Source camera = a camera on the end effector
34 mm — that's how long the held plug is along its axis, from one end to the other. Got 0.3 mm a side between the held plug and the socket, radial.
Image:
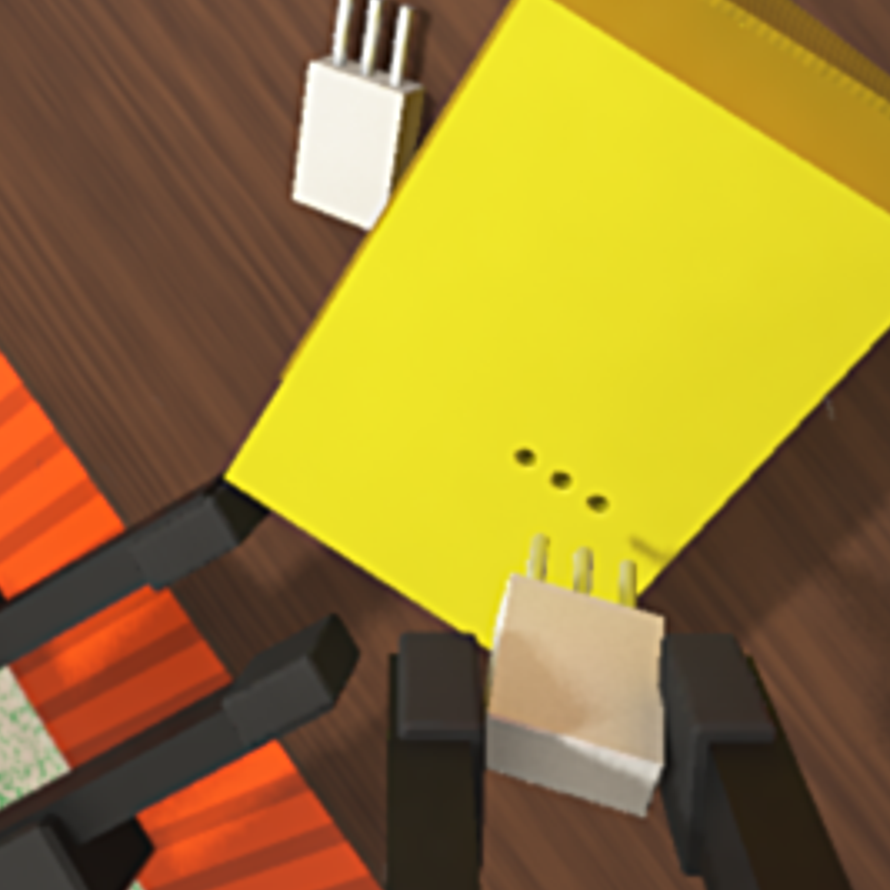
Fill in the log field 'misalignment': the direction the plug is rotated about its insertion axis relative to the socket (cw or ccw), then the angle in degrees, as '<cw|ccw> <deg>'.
ccw 17
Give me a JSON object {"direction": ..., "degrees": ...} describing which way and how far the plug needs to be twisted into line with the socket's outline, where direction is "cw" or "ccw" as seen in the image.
{"direction": "cw", "degrees": 17}
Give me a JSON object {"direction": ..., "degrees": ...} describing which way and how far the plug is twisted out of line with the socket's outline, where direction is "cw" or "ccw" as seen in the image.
{"direction": "ccw", "degrees": 17}
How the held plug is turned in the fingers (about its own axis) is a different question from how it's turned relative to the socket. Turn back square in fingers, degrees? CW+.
-12°
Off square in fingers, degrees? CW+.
+12°
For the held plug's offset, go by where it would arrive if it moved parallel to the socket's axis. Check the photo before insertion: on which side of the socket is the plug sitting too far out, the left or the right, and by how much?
The right, 5.0 mm
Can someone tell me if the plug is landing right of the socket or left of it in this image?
It's landing right of it.
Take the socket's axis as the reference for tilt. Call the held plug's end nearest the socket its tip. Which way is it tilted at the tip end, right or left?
left
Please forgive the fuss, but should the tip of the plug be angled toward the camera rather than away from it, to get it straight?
Yes
